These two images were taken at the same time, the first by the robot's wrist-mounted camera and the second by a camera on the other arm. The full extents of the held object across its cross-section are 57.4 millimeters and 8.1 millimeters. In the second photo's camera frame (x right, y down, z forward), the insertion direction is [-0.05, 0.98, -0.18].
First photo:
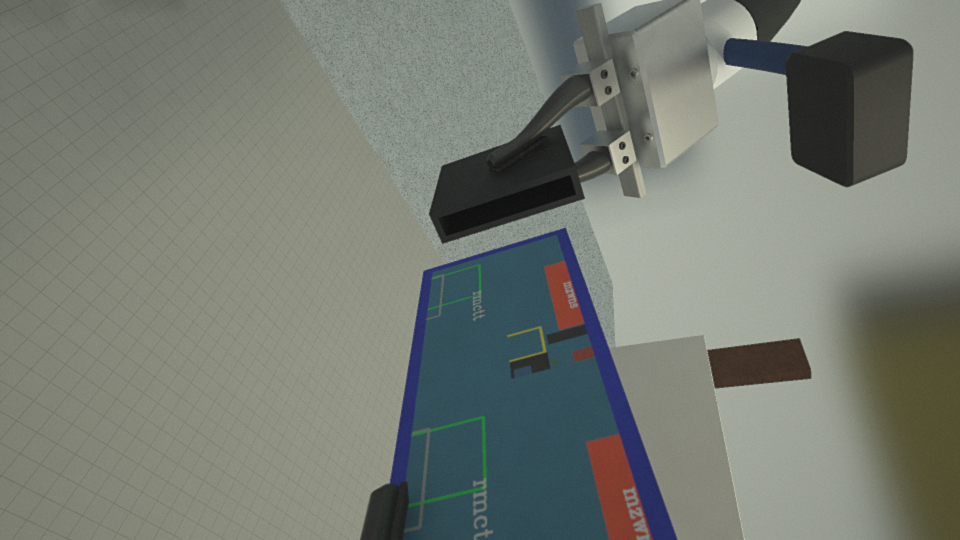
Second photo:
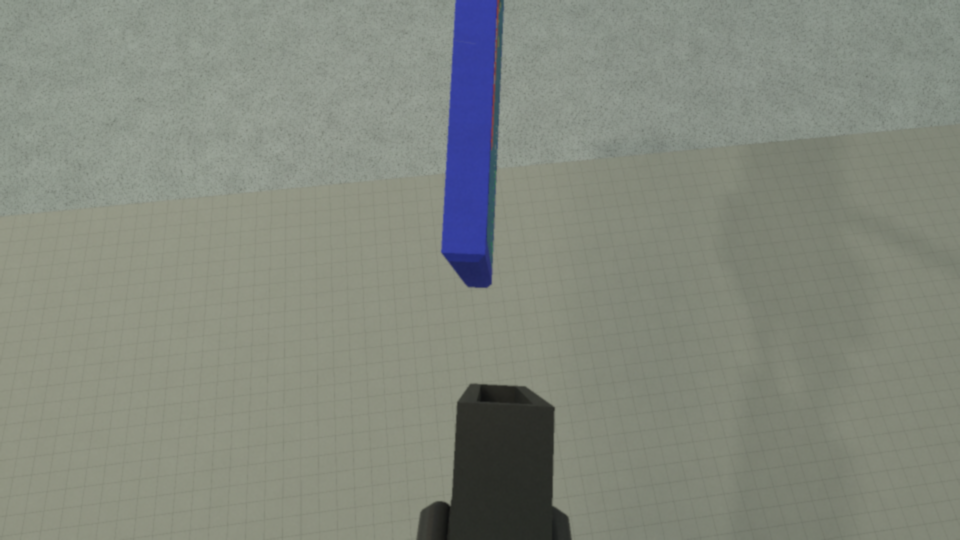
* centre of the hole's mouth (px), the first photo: (505, 206)
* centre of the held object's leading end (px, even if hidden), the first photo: (496, 256)
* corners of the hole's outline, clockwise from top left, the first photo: (437, 218), (570, 174), (576, 194), (445, 236)
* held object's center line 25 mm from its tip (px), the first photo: (499, 291)
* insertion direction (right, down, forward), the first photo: [0.02, -0.51, 0.86]
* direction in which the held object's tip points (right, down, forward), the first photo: [-0.02, -0.49, 0.87]
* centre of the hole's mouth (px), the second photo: (500, 391)
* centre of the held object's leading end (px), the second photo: (471, 277)
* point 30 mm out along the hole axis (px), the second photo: (506, 256)
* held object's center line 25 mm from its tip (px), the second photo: (476, 176)
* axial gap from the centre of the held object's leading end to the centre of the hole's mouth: 25.8 mm
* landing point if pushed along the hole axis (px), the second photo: (466, 388)
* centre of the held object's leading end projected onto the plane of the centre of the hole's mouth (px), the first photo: (496, 227)
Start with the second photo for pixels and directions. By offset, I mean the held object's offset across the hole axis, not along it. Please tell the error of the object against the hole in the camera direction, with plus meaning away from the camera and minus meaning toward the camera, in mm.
+7.0 mm
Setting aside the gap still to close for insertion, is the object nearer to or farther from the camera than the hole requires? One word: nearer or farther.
farther
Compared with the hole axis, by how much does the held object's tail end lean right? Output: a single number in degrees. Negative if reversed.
0
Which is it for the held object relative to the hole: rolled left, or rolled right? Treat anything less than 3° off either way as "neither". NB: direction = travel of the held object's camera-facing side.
neither
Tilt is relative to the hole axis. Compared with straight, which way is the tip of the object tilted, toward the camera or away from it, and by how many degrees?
Away from the camera, 3°
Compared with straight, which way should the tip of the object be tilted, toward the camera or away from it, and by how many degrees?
Toward the camera, 3°
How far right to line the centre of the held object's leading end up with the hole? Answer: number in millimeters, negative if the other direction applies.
+7.7
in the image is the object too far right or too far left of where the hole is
too far left
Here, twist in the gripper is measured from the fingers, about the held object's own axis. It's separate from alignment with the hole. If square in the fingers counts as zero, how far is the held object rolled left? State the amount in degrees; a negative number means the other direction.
-19
